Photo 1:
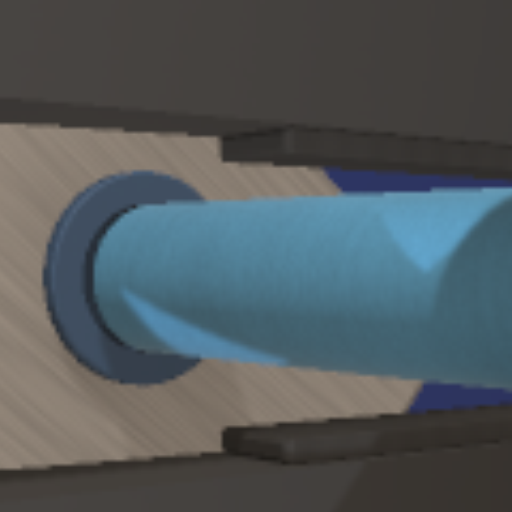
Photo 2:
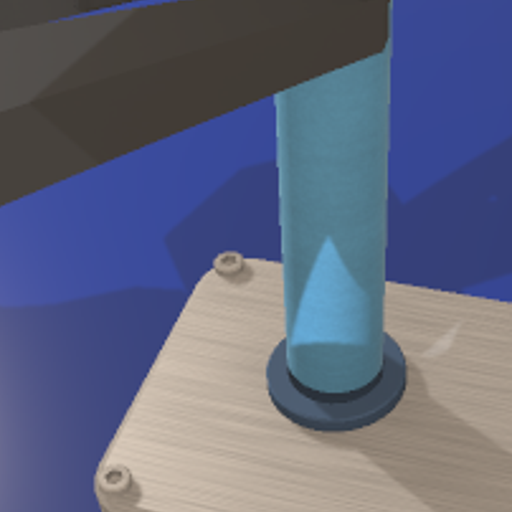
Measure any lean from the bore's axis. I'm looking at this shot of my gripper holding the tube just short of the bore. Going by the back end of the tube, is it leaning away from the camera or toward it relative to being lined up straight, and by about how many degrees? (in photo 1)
Away from the camera, 2.6°
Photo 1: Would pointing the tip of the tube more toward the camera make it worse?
Yes
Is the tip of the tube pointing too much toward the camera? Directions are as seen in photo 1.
Yes
